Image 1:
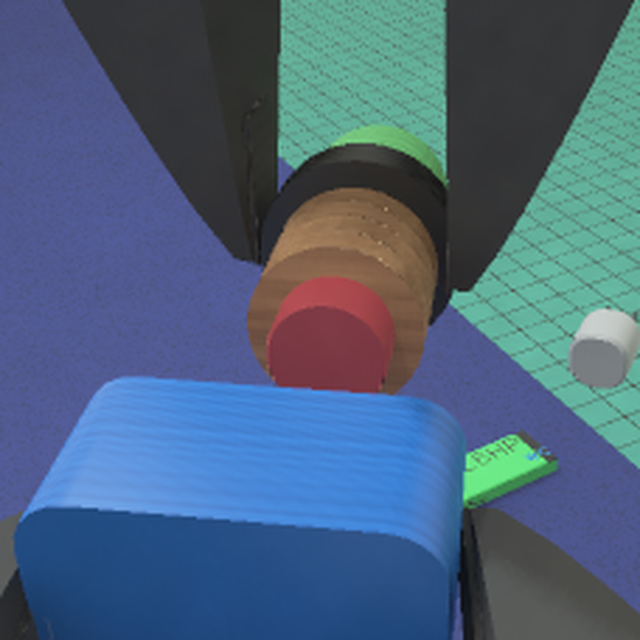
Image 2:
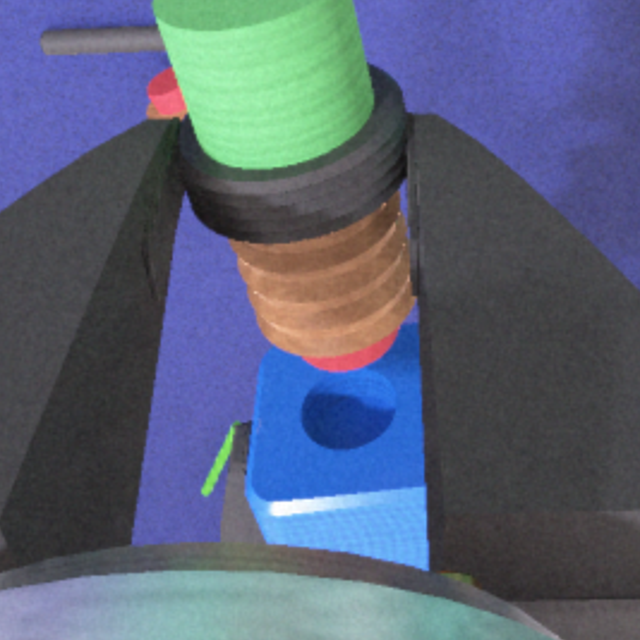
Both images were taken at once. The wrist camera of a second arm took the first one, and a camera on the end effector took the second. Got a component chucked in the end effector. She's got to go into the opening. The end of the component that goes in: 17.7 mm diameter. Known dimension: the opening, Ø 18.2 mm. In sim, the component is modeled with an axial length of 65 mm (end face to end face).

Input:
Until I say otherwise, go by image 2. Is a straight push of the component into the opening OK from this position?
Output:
Not yet. Swing the component's tail end 2 deg closer to the camera, pivoting on its tip. Shift the component 3.6 mm left and 7.0 mm farther from the camera. Then guide it straight in.
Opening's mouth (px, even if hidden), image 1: (251, 509)
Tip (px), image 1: (326, 360)
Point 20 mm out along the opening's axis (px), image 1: (281, 421)
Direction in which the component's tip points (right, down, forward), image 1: [-0.13, 0.60, -0.79]
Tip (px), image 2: (347, 331)
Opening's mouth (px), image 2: (348, 407)
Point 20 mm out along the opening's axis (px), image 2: (326, 336)
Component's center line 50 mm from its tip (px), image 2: (275, 77)
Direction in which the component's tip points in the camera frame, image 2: [0.17, 0.82, 0.55]
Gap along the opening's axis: 27.3 mm
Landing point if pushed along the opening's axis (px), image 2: (376, 431)
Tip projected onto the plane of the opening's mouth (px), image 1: (290, 474)
